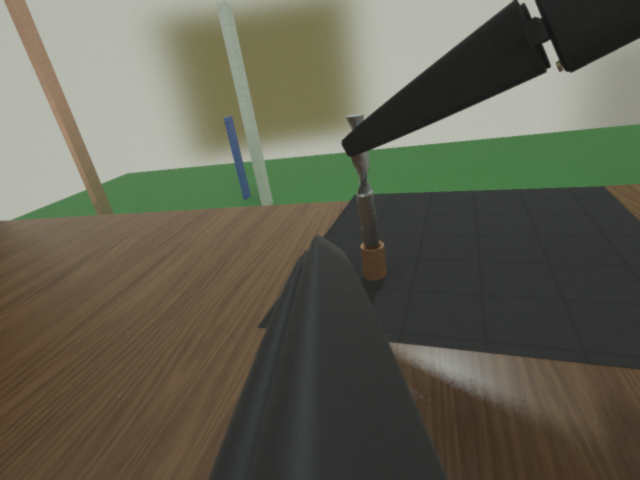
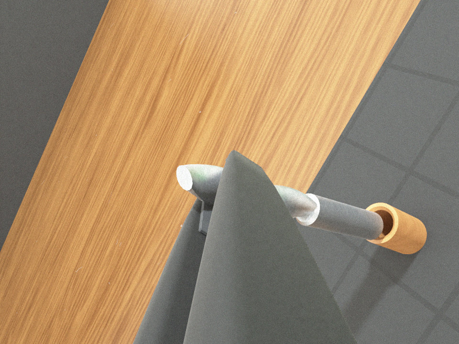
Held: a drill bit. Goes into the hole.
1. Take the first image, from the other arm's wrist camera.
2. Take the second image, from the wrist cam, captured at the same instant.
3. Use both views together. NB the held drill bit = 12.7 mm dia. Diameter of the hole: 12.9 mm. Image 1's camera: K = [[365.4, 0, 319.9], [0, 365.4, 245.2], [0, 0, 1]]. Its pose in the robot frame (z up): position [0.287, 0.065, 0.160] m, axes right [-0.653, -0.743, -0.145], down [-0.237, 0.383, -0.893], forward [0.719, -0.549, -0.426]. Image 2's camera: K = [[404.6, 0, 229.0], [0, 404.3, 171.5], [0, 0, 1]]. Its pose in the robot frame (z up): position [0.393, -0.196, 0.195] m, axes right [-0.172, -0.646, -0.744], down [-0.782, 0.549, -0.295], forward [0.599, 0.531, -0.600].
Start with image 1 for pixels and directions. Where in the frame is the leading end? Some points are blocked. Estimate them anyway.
(371, 243)
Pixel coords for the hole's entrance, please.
(372, 245)
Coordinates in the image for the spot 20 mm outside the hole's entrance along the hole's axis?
(370, 222)
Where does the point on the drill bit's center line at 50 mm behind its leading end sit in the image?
(363, 185)
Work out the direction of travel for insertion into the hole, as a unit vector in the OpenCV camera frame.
[0.15, 0.89, 0.43]
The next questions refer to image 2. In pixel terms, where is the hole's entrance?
(378, 222)
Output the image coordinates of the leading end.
(372, 226)
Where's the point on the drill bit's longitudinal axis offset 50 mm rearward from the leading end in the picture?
(295, 206)
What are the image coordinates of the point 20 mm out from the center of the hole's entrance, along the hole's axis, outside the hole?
(353, 212)
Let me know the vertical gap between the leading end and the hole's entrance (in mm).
2.9 mm
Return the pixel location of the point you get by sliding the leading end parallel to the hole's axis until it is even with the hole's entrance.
(375, 227)
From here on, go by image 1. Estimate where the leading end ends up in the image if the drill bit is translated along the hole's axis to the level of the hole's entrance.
(371, 246)
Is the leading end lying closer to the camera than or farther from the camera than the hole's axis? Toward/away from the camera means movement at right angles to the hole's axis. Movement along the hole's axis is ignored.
Closer
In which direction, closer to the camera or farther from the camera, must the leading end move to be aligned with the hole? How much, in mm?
Farther, 2.5 mm
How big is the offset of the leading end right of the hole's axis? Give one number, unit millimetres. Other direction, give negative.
-0.5
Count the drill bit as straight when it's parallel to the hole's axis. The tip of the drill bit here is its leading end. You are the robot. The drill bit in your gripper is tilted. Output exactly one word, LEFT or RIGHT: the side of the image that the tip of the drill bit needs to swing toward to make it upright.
LEFT
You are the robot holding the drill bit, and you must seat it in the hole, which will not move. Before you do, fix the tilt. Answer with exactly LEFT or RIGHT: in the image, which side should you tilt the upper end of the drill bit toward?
RIGHT
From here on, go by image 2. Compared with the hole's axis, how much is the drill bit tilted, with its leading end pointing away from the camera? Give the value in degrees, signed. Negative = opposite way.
-1.4
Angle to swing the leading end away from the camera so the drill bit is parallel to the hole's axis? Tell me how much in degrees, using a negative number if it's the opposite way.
+1.4
